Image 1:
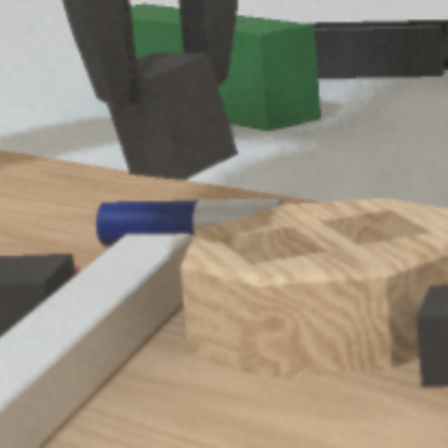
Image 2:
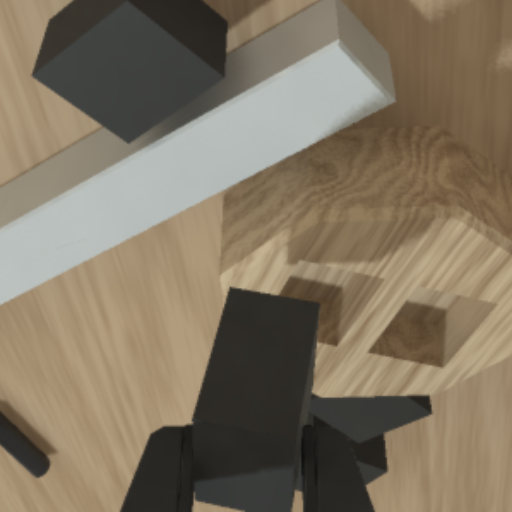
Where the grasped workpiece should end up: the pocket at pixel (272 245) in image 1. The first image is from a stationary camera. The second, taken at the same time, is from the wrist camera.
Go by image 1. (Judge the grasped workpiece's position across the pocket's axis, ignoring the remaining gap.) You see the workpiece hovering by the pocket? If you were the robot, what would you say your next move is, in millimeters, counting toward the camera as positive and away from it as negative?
+7.8 mm
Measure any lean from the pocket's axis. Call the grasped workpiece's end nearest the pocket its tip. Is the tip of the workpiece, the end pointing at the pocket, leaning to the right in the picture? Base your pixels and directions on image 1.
Yes
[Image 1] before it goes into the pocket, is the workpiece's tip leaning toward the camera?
no
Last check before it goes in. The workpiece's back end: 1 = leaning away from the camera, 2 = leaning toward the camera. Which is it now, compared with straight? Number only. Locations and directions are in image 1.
2
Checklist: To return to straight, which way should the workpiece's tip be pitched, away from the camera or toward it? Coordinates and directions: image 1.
The tip should be pitched 2.8° toward the camera.
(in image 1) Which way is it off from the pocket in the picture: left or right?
Left
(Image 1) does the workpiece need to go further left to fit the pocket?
no
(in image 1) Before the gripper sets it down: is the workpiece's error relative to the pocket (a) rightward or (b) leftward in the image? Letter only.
b
